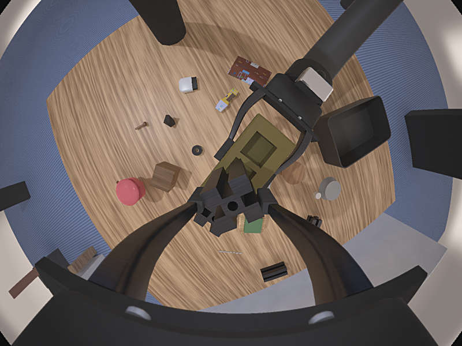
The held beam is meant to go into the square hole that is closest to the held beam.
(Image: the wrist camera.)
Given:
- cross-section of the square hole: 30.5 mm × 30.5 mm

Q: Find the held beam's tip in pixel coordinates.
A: (233, 178)
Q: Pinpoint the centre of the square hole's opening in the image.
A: (238, 175)
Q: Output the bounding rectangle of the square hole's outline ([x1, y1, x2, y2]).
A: [219, 156, 256, 192]
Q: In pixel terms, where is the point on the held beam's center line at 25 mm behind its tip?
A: (233, 185)
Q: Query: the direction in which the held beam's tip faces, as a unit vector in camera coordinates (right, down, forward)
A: [0.02, -0.21, 0.98]
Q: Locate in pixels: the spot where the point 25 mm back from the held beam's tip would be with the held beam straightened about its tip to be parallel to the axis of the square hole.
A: (233, 186)
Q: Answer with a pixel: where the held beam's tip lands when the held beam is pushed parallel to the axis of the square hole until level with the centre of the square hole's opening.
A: (233, 171)
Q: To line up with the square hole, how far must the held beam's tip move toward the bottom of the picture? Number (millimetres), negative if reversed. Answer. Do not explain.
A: 3.9
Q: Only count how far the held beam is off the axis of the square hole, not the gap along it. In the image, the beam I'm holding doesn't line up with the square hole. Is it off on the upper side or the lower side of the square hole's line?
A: upper
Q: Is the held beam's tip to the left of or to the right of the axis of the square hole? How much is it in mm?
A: 5.9 mm left
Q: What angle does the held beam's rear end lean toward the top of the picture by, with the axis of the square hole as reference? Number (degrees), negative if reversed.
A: 2
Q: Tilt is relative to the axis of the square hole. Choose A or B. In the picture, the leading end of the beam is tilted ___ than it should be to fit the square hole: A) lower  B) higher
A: A
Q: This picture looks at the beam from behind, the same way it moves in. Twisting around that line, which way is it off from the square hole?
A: Clockwise.
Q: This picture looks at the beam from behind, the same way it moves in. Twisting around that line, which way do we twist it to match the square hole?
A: Counterclockwise.
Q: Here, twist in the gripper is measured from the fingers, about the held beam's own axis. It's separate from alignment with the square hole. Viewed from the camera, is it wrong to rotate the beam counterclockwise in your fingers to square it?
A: Yes
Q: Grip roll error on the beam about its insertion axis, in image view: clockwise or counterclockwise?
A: counterclockwise
